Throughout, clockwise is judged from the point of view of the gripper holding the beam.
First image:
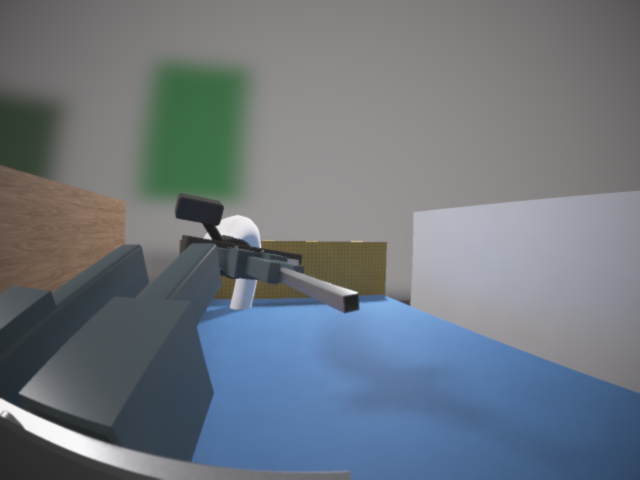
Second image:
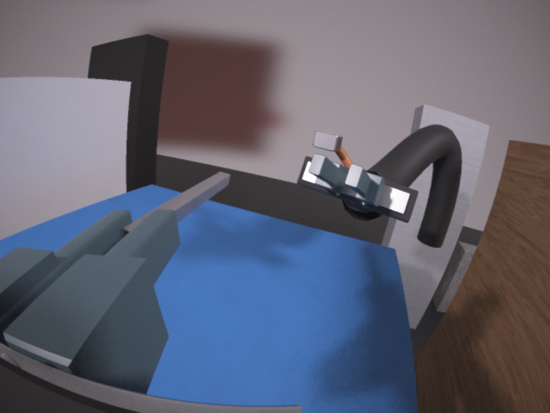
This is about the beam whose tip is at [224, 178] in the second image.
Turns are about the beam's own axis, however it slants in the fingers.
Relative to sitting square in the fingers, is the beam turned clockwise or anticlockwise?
clockwise

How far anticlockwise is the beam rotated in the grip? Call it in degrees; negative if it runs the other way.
-15
